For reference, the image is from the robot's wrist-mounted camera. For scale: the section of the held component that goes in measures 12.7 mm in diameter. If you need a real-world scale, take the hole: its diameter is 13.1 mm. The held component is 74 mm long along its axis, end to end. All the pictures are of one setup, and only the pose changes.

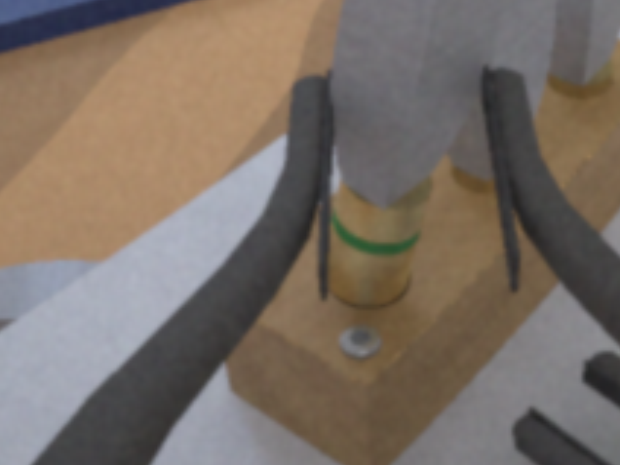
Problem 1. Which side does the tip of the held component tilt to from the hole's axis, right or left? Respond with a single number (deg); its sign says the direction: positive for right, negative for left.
-11.4
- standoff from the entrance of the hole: 4 mm

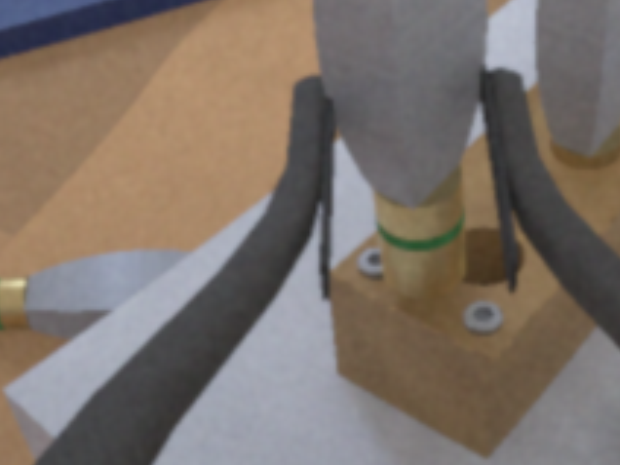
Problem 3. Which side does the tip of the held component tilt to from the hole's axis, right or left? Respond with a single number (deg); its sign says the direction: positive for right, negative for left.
2.3
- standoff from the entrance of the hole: 3 mm

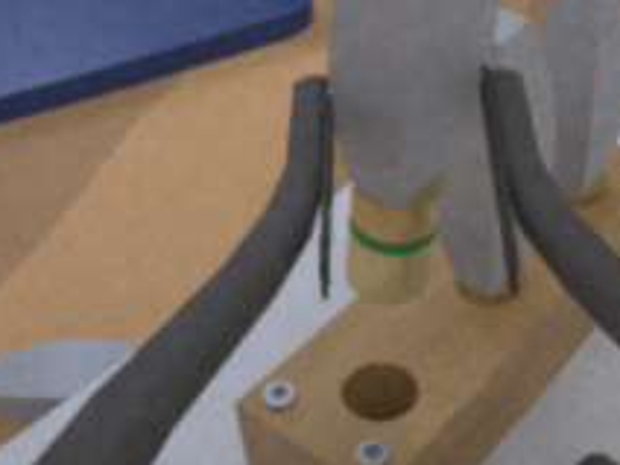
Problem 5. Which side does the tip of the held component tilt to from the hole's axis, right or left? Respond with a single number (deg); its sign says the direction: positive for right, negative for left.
-5.9
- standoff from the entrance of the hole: 29 mm

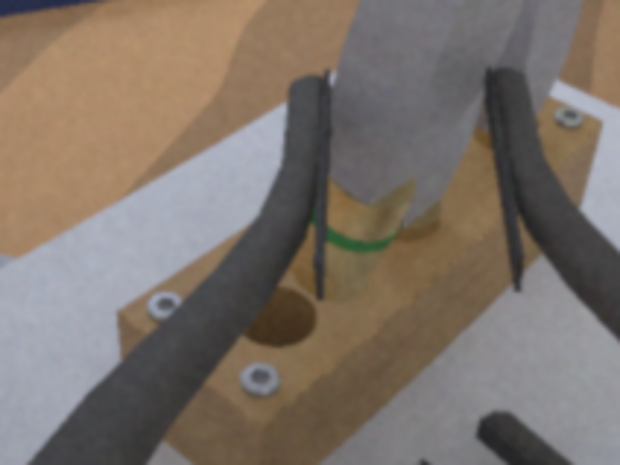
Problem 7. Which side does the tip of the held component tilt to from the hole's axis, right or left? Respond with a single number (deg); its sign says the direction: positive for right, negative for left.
-12.6
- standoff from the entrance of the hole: 11 mm

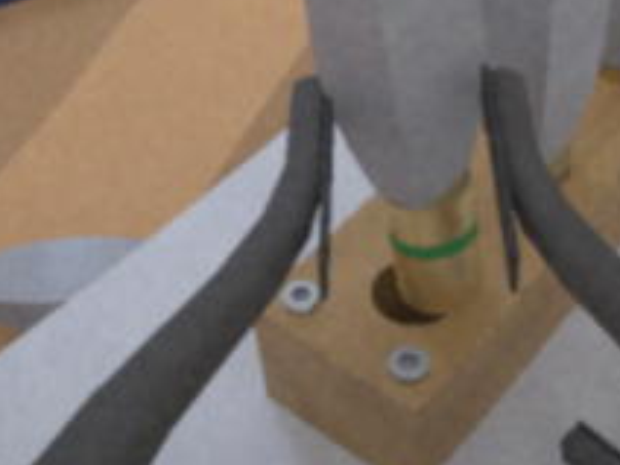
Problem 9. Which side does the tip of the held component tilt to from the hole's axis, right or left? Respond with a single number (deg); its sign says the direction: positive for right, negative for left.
7.7
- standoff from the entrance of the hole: 1 mm

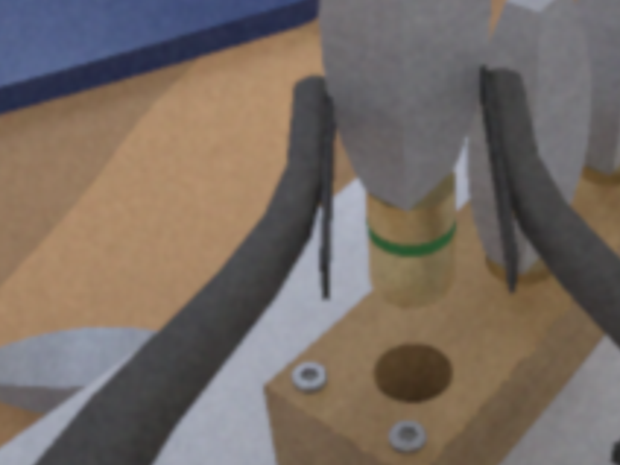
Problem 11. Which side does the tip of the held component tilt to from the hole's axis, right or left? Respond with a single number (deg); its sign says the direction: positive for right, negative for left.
0.0
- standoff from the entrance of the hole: 23 mm

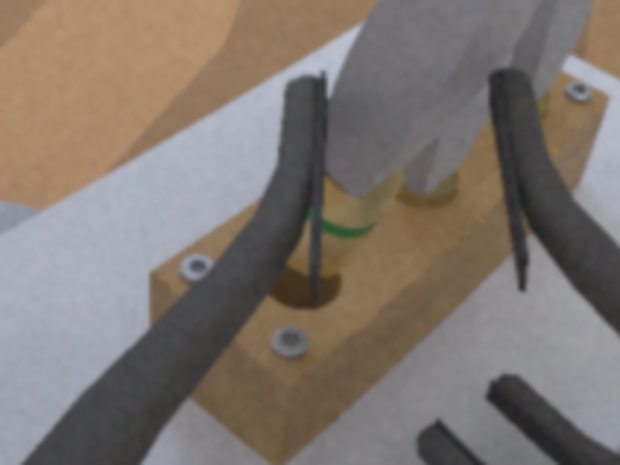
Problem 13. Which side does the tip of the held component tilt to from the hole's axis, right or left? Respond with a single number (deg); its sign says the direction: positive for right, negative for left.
-14.9
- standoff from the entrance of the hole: 12 mm

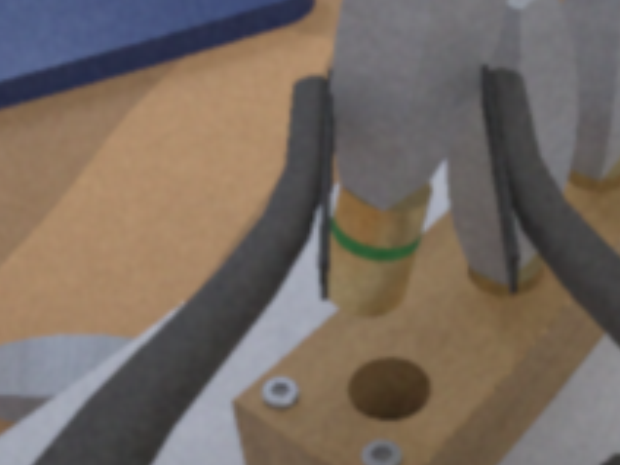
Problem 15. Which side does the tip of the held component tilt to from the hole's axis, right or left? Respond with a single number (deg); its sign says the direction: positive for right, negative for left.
-11.8
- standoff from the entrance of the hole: 19 mm
